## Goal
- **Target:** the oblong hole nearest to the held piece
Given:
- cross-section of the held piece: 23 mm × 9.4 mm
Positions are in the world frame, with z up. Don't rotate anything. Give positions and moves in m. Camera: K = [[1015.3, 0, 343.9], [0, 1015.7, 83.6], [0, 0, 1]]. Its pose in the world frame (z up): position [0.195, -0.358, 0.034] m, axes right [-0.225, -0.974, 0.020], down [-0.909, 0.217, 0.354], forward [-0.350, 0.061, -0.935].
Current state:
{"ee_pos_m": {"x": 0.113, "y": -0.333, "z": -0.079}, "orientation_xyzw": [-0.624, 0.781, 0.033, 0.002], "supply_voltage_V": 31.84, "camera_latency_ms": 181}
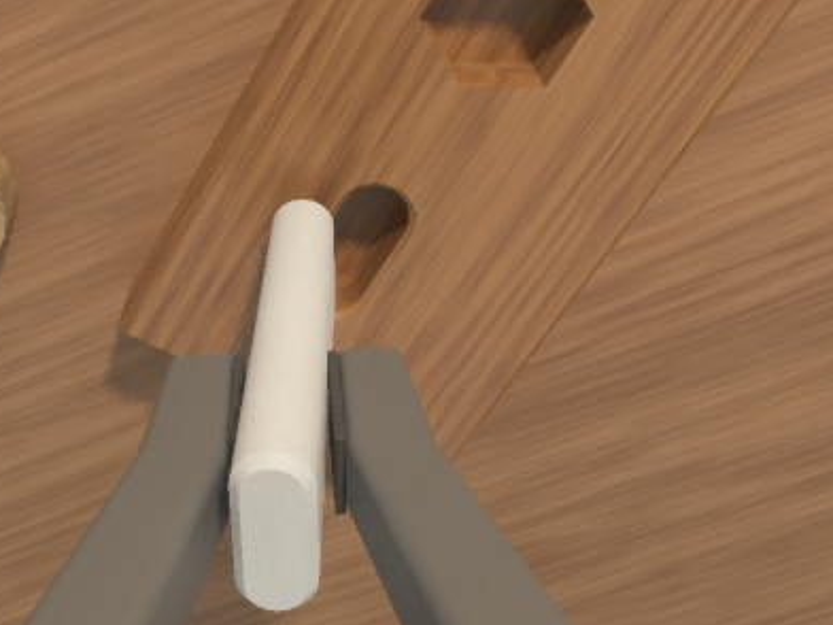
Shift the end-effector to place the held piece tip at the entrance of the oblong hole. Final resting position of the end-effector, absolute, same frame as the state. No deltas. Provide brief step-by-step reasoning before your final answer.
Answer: Now at {"x": 0.113, "y": -0.333, "z": -0.079}
Move by {"x": -0.003, "y": -0.007, "z": -0.004}
x: 0.113 - 0.003 = 0.110
y: -0.333 - 0.007 = -0.340
z: -0.079 - 0.004 = -0.083
Final answer: {"x": 0.110, "y": -0.340, "z": -0.083}
